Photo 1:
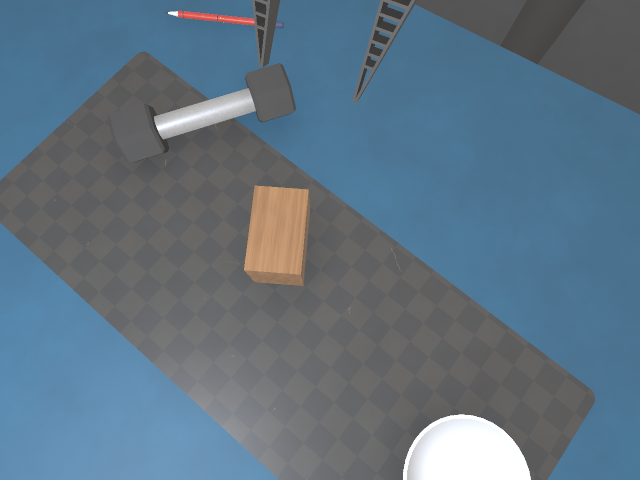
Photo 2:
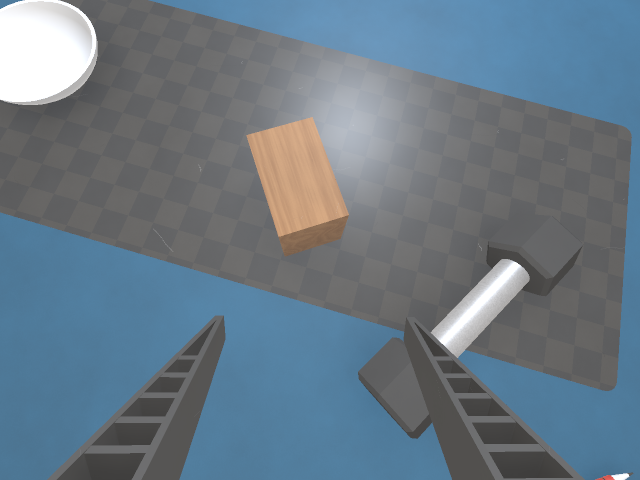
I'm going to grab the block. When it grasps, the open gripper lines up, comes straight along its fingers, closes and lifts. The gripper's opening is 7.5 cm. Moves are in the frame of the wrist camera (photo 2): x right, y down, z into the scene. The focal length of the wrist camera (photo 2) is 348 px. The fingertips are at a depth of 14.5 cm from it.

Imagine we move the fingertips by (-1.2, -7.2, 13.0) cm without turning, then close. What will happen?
It's held firmly, and lifts cleanly.

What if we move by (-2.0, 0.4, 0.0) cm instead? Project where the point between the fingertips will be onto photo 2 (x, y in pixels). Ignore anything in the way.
(267, 336)

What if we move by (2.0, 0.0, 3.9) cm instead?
(354, 309)

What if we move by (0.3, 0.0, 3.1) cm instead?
(321, 312)

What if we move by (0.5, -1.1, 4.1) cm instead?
(325, 287)

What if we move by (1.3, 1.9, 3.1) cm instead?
(342, 350)

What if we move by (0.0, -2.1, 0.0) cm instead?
(315, 277)
